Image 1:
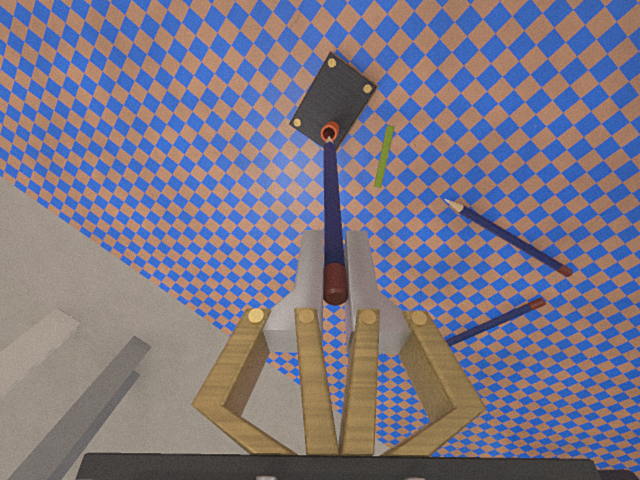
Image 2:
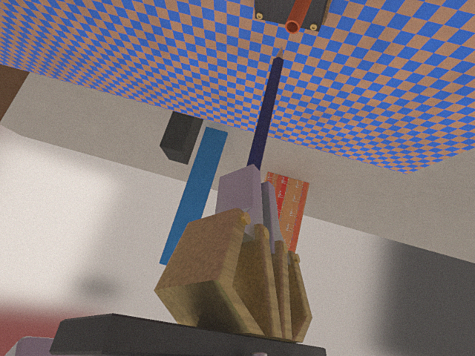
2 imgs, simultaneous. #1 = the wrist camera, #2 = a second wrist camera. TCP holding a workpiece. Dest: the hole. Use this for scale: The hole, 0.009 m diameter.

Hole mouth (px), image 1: x=328, y=133
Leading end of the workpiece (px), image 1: x=329, y=137
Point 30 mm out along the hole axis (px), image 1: x=325, y=138
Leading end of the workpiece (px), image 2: x=281, y=47
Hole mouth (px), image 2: x=292, y=27
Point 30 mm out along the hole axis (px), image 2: x=279, y=57
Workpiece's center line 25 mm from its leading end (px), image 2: x=276, y=68
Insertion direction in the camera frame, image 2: [0.37, -0.90, 0.24]
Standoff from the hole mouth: 0.0218 m
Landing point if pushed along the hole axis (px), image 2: x=291, y=25
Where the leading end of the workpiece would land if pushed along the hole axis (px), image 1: x=331, y=133

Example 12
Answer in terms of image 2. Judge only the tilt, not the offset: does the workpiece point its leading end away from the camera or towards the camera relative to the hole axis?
Away

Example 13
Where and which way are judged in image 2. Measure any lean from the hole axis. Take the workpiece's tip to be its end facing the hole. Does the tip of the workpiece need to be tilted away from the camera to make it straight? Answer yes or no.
no

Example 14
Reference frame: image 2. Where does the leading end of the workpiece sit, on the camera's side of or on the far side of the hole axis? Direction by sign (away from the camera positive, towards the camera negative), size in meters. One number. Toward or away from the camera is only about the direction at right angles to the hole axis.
-0.0013

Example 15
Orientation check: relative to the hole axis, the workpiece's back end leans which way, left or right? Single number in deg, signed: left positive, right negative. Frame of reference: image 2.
-6

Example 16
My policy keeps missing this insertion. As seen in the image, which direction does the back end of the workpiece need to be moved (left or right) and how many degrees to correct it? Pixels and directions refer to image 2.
Left, 6 degrees

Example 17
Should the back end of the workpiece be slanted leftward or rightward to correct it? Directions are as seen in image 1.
It should be slanted leftward.
